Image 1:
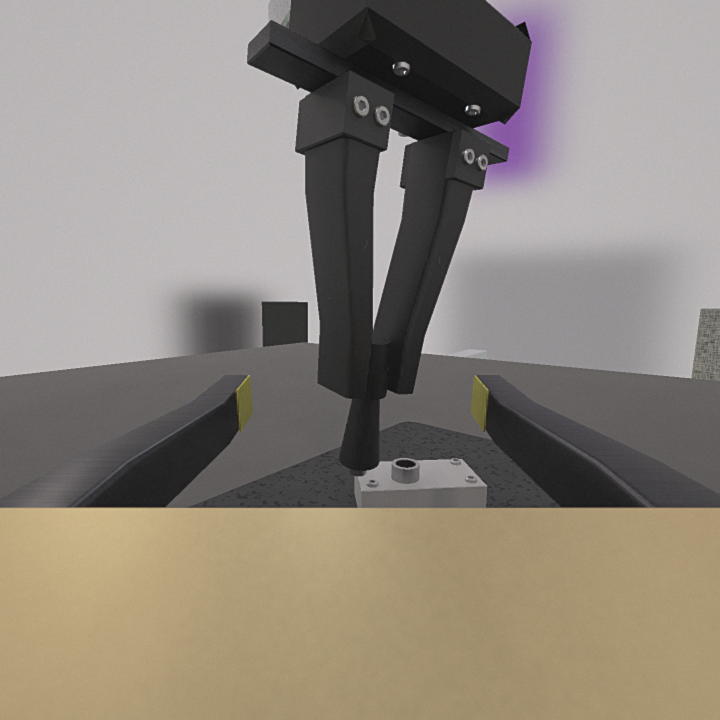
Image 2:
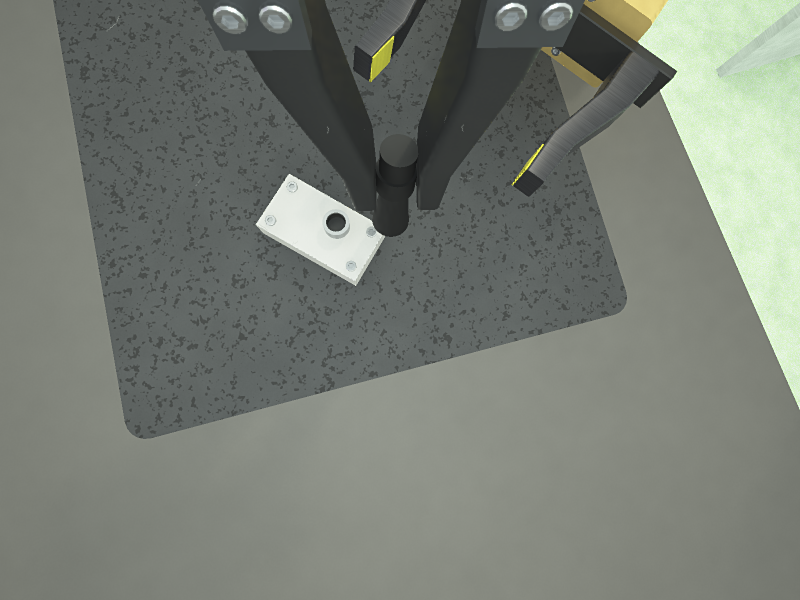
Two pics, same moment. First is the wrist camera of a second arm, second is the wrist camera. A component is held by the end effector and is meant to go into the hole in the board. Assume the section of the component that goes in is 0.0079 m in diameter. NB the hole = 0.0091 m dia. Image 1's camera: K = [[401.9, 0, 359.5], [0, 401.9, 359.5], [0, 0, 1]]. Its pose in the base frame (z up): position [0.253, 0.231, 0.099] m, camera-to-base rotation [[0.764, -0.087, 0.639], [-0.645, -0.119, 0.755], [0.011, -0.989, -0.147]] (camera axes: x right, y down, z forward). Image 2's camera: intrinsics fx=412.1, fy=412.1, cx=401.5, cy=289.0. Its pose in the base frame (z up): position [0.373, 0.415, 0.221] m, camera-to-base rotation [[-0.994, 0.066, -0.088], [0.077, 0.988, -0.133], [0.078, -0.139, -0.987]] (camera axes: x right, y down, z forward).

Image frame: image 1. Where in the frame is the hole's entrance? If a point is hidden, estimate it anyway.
(405, 463)
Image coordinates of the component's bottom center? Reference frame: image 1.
(357, 471)
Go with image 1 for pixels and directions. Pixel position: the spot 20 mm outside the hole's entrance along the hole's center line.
(406, 422)
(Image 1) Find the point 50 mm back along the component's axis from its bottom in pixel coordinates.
(370, 361)
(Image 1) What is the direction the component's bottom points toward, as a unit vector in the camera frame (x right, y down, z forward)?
[-0.10, 0.95, 0.28]
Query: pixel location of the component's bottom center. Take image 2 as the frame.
(389, 225)
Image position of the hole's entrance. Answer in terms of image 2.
(335, 222)
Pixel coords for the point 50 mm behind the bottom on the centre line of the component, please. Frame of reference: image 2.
(397, 165)
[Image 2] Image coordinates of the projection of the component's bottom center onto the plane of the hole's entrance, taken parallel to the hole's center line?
(389, 226)
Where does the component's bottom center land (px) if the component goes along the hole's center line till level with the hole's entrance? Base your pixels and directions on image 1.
(357, 475)
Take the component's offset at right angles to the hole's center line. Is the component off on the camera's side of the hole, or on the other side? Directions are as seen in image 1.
the camera's side
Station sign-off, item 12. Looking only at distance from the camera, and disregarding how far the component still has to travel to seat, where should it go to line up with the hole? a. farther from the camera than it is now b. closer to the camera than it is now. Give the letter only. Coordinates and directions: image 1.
a
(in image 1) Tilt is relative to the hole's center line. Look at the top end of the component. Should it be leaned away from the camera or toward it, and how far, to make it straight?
Away from the camera, 8 degrees
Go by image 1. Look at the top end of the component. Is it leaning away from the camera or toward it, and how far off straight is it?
Toward the camera, 8 degrees
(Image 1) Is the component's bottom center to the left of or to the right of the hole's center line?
left
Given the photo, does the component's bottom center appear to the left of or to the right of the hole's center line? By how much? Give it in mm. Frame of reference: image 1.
left, 21.5 mm
